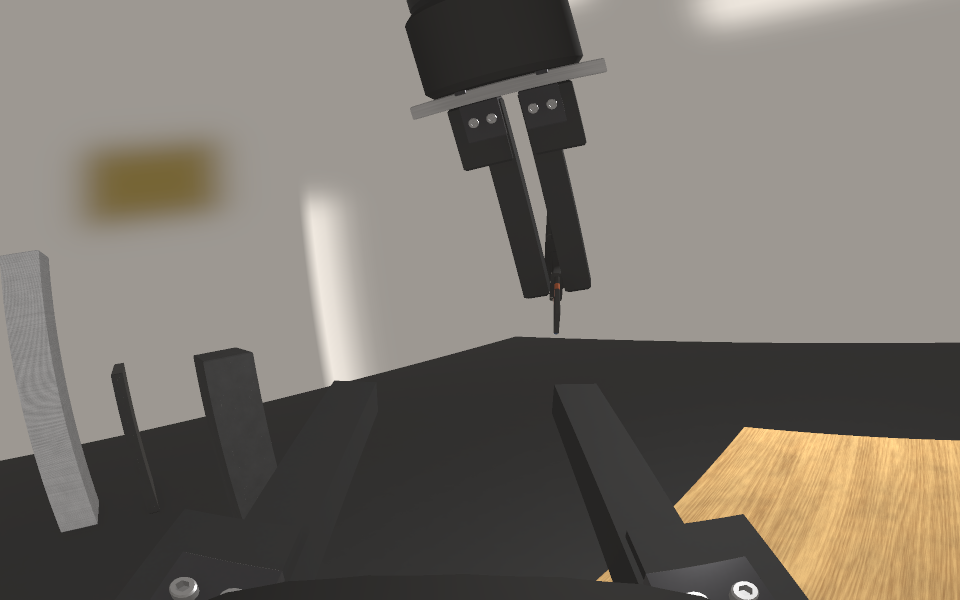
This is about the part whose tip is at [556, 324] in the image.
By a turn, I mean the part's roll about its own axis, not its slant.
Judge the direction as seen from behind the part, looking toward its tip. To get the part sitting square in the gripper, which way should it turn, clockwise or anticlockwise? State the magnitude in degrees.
Clockwise, 15°
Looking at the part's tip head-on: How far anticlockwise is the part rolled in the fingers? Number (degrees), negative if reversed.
-15
